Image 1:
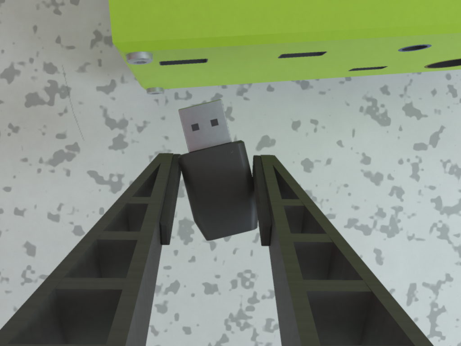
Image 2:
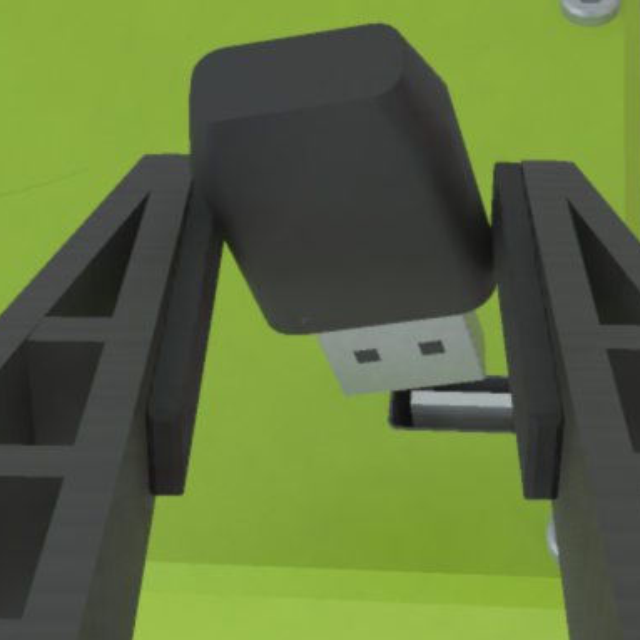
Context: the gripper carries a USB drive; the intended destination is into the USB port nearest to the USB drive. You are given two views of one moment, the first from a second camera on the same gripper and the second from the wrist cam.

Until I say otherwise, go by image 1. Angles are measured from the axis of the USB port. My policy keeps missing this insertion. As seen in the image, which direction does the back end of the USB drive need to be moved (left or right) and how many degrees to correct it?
Left, 9.2 degrees
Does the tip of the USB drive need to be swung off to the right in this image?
Yes.
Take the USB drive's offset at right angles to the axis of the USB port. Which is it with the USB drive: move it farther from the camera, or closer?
Move it farther from the camera, 3.8 mm.
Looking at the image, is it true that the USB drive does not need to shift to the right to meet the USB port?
Yes
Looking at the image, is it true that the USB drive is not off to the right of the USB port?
No
